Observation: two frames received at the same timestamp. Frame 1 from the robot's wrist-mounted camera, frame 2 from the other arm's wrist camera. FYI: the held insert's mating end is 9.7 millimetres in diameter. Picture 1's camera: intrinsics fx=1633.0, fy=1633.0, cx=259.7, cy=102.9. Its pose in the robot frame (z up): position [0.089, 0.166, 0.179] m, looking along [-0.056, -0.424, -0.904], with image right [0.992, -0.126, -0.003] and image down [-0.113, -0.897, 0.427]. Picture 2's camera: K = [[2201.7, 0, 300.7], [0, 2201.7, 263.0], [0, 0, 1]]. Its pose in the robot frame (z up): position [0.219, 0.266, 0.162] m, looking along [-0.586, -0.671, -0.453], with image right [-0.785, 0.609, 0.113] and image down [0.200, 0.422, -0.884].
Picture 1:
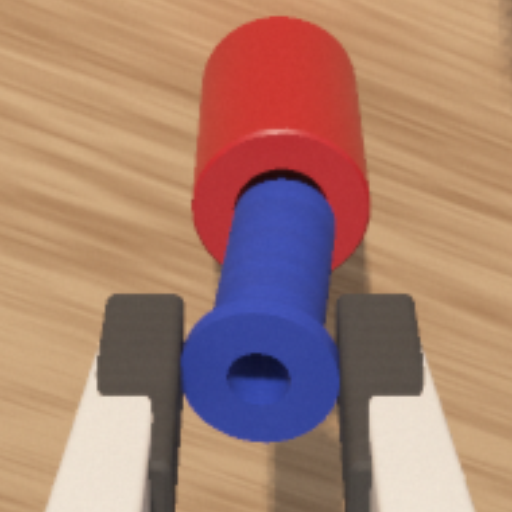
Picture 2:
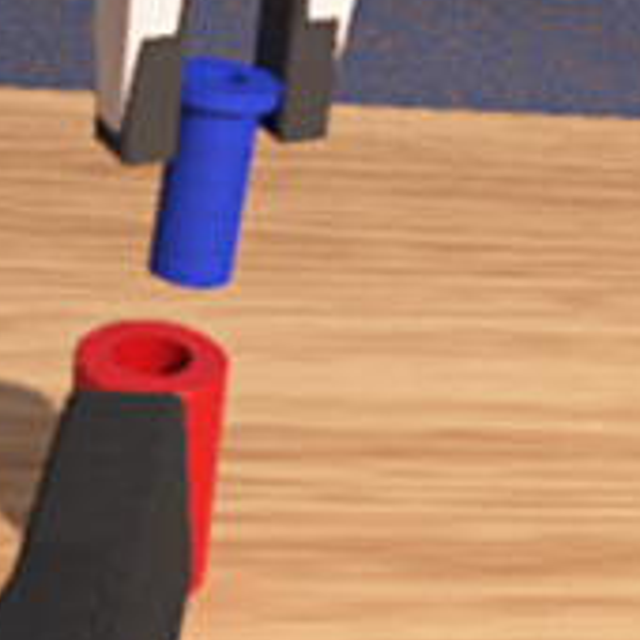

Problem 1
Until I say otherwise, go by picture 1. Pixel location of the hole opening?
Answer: (281, 210)

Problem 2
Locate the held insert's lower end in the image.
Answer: (284, 224)

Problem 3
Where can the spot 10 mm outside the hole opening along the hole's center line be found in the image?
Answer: (282, 260)

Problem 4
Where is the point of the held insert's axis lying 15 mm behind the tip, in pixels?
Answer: (269, 317)

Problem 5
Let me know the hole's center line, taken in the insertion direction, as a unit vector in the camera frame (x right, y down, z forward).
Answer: [0.00, -0.43, 0.90]

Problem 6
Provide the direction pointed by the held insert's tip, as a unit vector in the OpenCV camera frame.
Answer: [0.10, -0.47, 0.88]

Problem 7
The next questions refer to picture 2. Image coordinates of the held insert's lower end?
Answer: (188, 272)

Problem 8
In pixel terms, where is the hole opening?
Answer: (151, 355)

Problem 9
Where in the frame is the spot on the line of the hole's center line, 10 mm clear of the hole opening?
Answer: (158, 281)

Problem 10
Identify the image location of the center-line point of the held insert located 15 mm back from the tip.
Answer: (209, 149)

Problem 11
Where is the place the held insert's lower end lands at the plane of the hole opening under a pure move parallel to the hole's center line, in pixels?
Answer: (177, 383)

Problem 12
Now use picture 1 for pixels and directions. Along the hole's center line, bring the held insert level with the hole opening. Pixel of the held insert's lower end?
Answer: (282, 152)

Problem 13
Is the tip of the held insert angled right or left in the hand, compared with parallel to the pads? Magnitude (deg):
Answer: 5.8° right

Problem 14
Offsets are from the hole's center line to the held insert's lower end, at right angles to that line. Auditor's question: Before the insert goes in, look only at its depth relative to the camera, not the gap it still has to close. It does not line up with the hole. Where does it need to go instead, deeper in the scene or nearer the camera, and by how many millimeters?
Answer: Deeper in the scene, 7 mm

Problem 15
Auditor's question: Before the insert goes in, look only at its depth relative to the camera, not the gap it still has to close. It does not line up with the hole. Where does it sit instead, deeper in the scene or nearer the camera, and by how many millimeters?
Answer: Nearer the camera, 7 mm

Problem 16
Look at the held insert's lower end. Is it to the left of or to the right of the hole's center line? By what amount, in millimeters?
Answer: 0 mm

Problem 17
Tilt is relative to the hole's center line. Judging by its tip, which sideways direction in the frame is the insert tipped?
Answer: Right

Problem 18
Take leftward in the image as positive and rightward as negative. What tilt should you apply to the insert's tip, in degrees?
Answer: 5.7°

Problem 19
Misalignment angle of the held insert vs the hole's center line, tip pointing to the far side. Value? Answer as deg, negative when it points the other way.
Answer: -2.7

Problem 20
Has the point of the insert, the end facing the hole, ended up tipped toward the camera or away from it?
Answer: Toward the camera

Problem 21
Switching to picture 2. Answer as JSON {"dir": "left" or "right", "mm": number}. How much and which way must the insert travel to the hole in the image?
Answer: {"dir": "left", "mm": 3}
